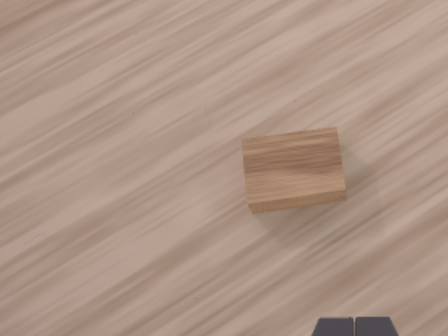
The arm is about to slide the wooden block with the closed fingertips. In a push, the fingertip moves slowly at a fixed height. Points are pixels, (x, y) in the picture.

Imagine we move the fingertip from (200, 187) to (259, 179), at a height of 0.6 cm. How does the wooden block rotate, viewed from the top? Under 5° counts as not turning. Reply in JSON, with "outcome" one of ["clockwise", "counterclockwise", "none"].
{"outcome": "none"}
